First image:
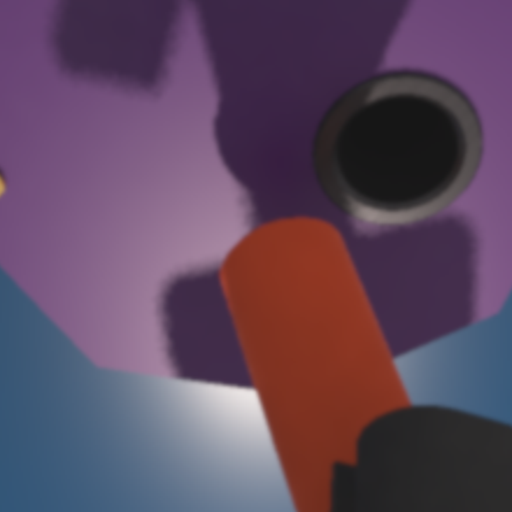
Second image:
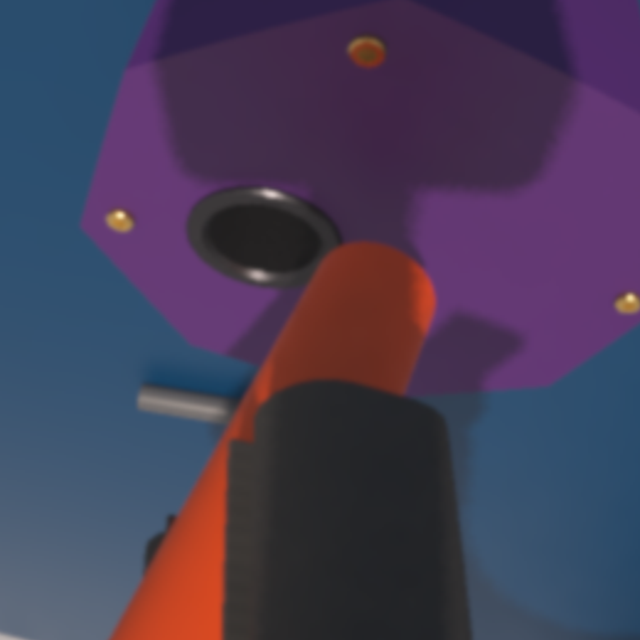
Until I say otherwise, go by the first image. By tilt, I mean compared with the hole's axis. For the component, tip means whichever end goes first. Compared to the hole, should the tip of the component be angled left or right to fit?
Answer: Right.
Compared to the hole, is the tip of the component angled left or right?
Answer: Left.
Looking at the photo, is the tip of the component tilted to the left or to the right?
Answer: To the left.
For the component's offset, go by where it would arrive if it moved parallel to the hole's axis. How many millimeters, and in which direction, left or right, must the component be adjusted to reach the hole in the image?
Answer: 18.8 mm, right
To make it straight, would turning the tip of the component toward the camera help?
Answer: No
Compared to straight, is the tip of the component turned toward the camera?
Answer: Yes
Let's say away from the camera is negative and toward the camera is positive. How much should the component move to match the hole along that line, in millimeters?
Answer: +5.1 mm
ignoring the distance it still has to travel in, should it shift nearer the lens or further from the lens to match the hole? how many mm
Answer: nearer the lens, 5.1 mm
